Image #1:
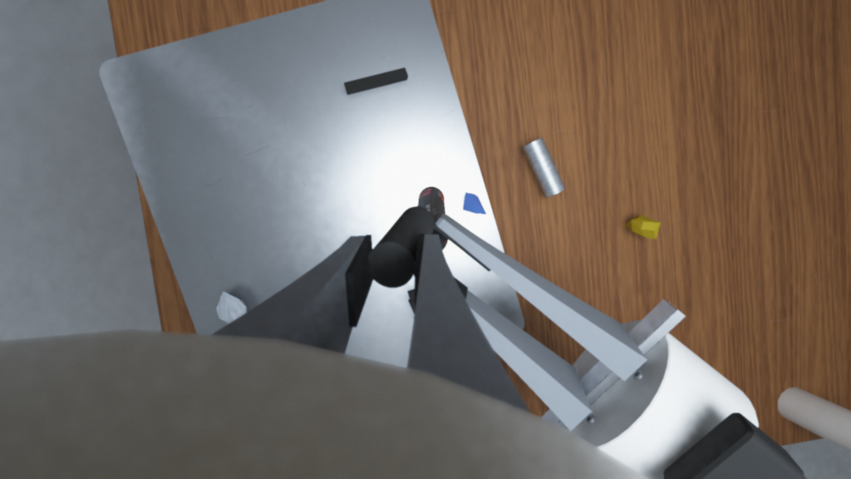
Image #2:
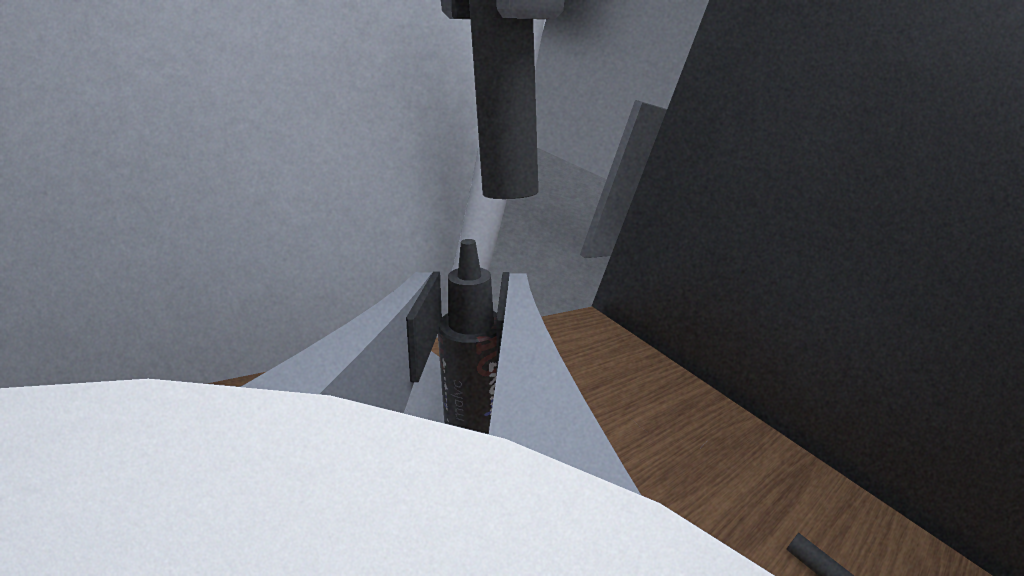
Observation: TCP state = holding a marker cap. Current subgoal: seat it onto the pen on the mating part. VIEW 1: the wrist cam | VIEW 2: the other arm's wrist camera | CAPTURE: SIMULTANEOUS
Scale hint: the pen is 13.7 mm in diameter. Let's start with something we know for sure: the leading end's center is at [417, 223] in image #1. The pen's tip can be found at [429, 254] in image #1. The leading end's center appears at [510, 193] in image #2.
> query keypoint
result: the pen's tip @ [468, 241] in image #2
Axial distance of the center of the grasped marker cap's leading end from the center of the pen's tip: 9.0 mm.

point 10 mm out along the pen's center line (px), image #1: [429, 261]
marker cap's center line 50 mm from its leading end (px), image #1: [395, 258]
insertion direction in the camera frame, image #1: [0.02, -0.31, 0.95]
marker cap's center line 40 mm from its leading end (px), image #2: [503, 45]
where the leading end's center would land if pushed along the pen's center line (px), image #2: [510, 222]
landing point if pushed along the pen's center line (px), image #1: [417, 218]
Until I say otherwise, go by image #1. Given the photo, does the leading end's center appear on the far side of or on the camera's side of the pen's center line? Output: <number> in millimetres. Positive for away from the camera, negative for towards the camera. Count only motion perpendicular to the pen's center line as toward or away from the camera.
-18.1
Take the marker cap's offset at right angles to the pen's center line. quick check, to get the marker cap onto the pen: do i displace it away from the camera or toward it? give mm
away from the camera, 18.1 mm
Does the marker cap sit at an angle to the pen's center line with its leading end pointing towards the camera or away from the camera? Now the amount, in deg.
away, 1 degree
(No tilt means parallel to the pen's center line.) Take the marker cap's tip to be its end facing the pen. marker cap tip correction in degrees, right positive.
-7
